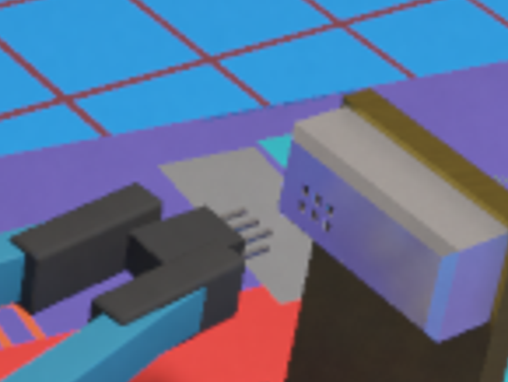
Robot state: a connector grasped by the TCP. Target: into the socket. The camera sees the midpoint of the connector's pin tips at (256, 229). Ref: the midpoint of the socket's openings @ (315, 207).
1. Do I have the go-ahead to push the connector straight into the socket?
Yes. It's lined up and straight, so guide it straight in.
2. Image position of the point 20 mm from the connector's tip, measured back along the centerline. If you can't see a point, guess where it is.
(166, 260)
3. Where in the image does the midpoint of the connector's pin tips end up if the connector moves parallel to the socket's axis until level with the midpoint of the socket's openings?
(316, 208)
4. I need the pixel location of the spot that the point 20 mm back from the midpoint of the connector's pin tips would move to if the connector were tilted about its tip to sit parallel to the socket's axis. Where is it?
(166, 260)
